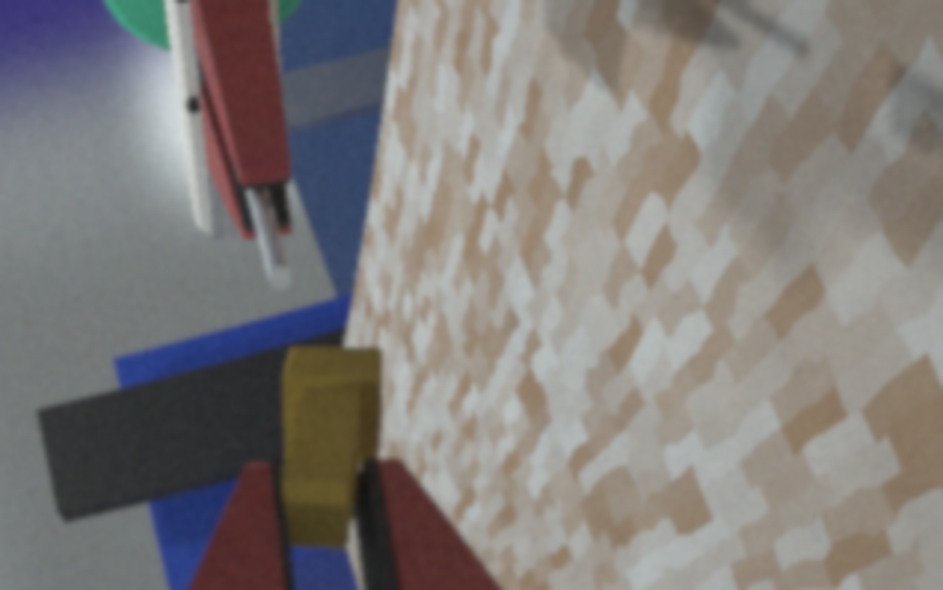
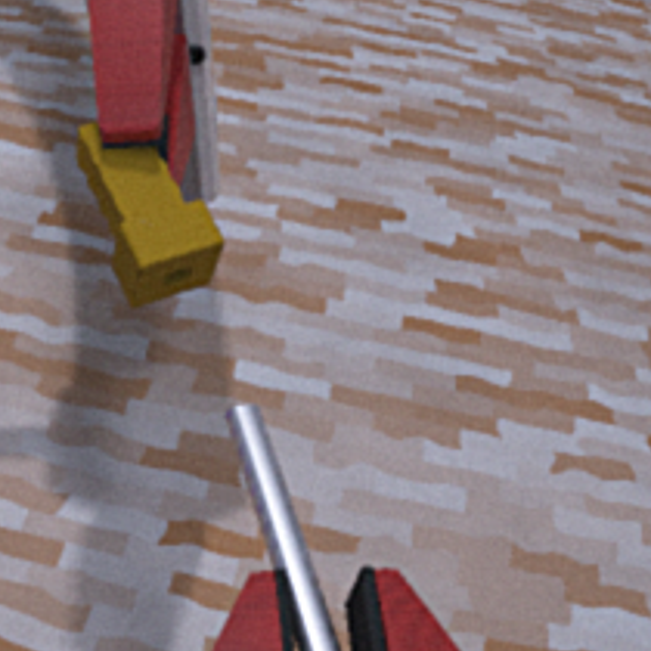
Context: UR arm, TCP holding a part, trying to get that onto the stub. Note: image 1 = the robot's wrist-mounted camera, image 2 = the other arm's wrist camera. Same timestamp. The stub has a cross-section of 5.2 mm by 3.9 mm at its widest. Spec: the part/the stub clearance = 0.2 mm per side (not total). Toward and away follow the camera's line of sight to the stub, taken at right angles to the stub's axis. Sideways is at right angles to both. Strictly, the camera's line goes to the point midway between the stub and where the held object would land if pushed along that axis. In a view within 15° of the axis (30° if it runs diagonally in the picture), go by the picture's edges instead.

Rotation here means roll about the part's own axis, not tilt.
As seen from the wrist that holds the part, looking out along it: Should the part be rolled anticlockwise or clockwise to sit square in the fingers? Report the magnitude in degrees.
clockwise, 7 degrees
